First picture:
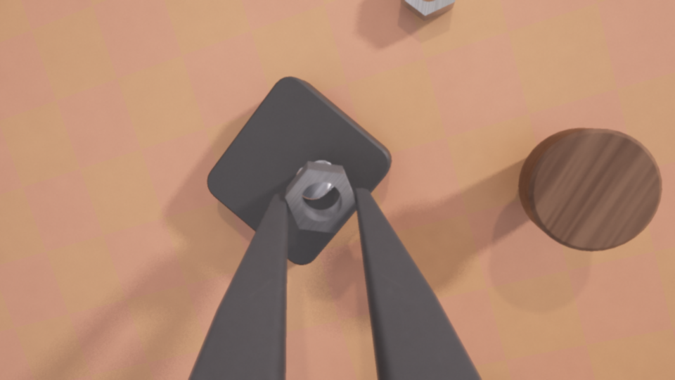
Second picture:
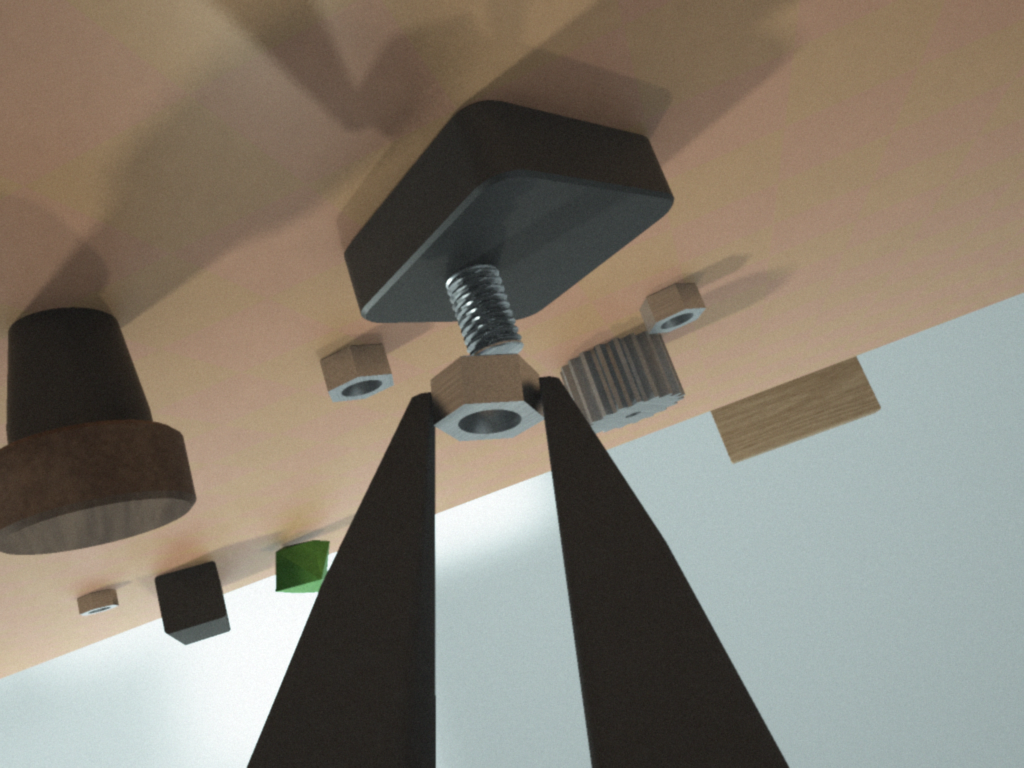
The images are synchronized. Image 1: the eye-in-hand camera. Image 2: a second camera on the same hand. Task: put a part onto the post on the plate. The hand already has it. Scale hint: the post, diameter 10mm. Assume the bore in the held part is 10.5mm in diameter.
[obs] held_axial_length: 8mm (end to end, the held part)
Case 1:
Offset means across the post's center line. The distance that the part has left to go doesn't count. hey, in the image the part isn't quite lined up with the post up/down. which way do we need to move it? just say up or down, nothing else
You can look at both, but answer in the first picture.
up
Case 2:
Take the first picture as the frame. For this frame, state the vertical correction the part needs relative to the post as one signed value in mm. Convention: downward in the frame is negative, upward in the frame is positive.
+2.0 mm
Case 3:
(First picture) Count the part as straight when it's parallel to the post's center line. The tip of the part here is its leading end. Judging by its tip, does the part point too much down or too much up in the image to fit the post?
up
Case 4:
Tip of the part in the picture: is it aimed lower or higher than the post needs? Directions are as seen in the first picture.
higher
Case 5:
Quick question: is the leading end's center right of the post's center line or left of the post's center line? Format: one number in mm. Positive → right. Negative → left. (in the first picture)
3.3
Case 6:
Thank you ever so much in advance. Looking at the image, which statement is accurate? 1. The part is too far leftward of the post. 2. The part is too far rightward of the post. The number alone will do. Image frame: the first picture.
2
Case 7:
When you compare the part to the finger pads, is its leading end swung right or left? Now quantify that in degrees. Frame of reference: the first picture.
0°
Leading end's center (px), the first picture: (320, 191)
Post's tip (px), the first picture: (311, 182)
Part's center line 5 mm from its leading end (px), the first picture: (321, 197)
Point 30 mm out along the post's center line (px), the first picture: (282, 200)
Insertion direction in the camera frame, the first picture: [0.16, -0.15, 0.98]
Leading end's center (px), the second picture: (485, 375)
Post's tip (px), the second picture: (498, 355)
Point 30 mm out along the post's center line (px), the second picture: (555, 522)
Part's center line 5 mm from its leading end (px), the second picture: (488, 402)
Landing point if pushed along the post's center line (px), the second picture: (479, 357)
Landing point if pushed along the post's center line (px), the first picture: (323, 189)
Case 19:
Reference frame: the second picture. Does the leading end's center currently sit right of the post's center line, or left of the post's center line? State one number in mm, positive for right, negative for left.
-3.2
